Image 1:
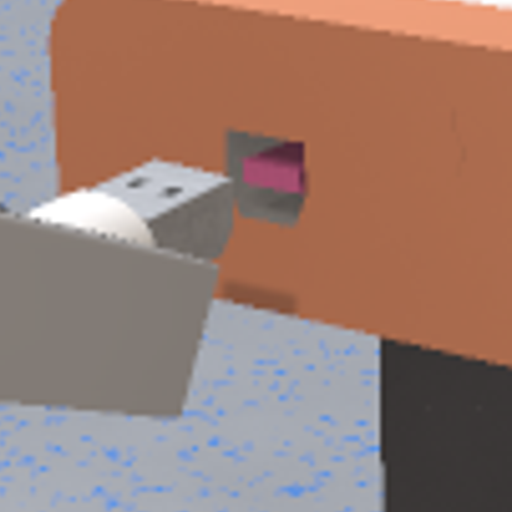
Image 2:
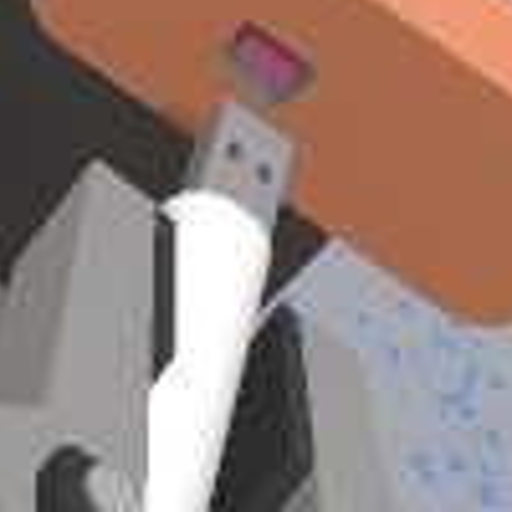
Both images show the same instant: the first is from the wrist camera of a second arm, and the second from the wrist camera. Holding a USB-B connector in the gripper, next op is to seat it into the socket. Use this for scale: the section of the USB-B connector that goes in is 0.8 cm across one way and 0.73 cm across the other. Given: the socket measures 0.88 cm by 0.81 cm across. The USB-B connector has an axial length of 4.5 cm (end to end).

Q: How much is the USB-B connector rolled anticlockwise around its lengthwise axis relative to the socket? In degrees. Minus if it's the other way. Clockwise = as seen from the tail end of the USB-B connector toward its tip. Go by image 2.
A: -3
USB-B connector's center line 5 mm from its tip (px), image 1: (160, 225)
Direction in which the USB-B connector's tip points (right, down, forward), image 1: [0.43, -0.35, 0.84]
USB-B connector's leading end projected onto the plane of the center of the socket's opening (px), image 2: (261, 68)
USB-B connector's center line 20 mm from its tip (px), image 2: (192, 307)
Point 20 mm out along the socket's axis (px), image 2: (216, 215)
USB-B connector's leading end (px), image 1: (196, 207)
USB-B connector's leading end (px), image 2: (240, 137)
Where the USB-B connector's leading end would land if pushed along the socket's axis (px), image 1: (265, 179)
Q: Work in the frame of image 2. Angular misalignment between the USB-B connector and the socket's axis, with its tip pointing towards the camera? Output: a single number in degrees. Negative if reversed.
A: 3
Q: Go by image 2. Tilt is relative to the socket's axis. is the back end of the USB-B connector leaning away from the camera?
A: yes
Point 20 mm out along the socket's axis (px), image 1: (118, 239)
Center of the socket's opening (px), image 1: (265, 179)
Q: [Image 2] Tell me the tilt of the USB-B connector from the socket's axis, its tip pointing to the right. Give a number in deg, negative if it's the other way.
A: -1
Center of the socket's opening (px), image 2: (262, 68)
